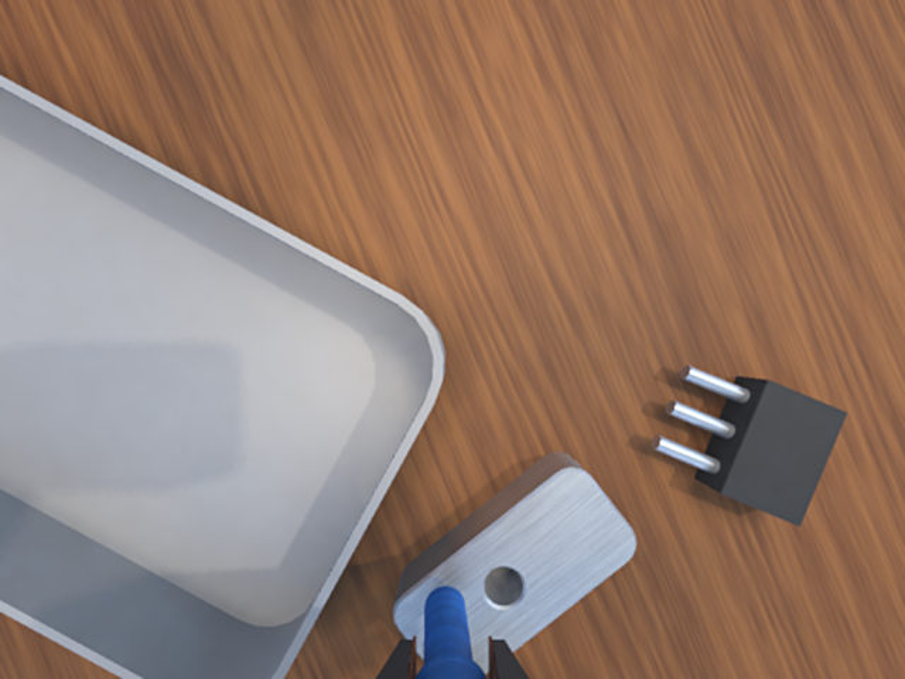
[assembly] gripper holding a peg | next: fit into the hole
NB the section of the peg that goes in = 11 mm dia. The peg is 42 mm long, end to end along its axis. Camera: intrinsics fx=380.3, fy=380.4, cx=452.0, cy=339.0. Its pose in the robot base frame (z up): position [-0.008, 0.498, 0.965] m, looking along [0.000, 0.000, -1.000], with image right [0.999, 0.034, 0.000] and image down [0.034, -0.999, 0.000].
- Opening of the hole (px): x=503, y=588
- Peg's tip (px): x=444, y=606
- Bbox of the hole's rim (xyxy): [484, 568, 523, 607]
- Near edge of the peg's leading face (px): x=443, y=586
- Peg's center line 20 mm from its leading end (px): x=448, y=668
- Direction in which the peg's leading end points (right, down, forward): [-0.06, 0.03, 1.00]
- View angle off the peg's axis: 33°
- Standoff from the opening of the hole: 0.0074 m
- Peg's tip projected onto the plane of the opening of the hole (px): x=445, y=588
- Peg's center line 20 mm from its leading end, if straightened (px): x=443, y=671
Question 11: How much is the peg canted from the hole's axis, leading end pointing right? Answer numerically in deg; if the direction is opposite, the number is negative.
-4
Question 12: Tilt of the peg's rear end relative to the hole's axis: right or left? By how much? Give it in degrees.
Right, 4°
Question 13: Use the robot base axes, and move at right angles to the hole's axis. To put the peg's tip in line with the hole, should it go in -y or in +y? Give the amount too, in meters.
+y, 0.0007 m
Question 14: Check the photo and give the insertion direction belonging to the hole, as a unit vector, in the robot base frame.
[0.00, 0.00, -1.00]
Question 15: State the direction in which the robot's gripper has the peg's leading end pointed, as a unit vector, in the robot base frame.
[-0.06, -0.03, -1.00]
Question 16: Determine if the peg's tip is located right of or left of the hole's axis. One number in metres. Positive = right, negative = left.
-0.0169
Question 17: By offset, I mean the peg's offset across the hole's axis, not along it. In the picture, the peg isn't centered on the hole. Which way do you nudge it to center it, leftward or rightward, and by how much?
Rightward, 16.9 mm
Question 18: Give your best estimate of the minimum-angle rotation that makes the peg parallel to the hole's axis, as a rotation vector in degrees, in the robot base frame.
[2, -3, 0]
